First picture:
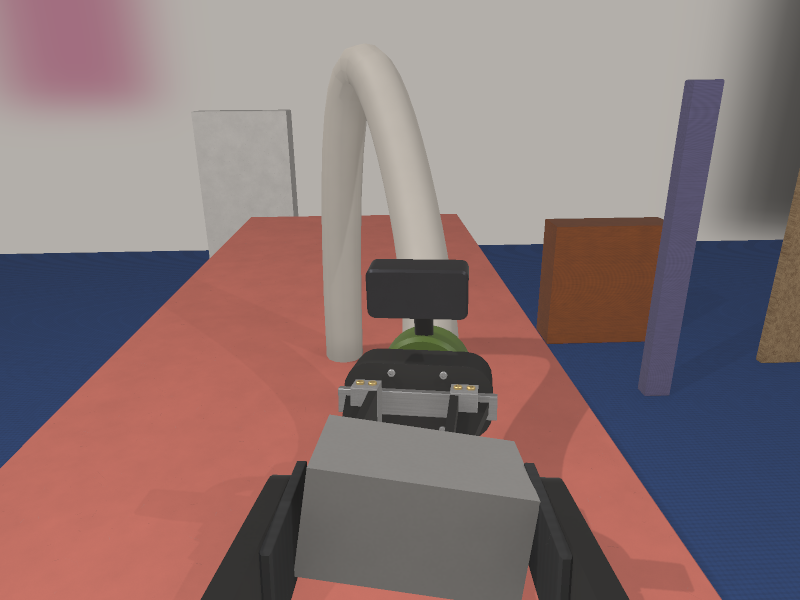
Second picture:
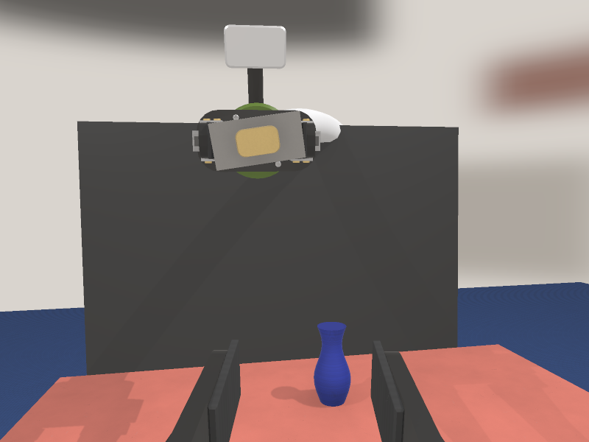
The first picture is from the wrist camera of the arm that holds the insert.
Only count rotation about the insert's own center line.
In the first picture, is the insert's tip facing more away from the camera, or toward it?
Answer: Away

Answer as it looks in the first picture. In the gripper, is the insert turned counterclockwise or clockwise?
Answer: Clockwise

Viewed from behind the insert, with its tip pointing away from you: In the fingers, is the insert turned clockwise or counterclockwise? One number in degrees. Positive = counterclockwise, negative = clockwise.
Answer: -8

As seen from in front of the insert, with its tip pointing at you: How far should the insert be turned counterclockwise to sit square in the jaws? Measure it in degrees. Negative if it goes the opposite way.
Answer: -8

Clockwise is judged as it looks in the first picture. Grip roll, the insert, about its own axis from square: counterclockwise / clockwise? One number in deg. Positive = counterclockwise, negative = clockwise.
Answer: -8
